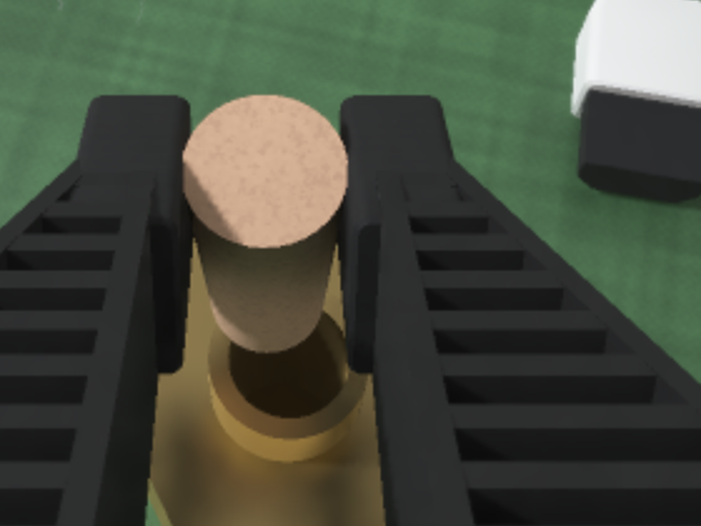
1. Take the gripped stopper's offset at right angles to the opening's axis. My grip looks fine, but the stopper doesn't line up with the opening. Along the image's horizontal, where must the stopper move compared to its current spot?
To the right of it.

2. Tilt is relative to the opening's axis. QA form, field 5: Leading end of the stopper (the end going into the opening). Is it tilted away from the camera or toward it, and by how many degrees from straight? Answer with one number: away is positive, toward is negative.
2°

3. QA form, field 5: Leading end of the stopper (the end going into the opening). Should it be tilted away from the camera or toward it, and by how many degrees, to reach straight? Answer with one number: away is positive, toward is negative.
-2°

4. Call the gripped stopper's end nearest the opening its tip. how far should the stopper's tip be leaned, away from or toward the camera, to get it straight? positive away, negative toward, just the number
-2°

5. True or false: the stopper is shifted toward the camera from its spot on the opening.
False

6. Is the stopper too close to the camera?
No.
